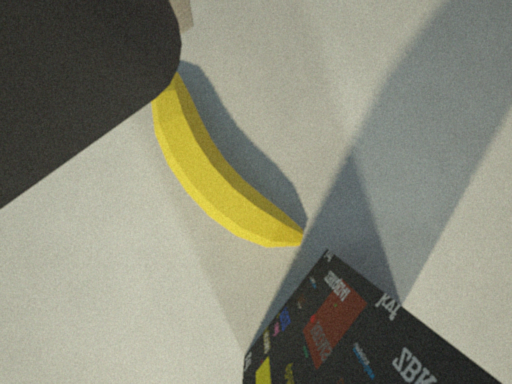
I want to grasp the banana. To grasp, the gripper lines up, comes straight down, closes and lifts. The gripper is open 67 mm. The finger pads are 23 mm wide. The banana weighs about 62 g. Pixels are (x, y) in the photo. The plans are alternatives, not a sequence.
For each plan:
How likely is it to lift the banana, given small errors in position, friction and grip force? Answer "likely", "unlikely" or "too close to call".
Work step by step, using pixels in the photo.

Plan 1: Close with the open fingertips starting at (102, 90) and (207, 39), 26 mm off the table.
Way in: clear.
Between the pads: nothing. They close 6 mm short of it.
Answer: unlikely

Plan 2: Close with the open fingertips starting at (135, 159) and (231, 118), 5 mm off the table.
Way in: clear.
The fingers overlap it by 22 mm from their tips.
Width at the pads: 30 mm
Once gripped, the pads press on it head-on.
Weight: about 62 g
Center of mass: (212, 171), 28 mm horizontally from the middle of where it's gripped
The pads can hold that.
Answer: likely
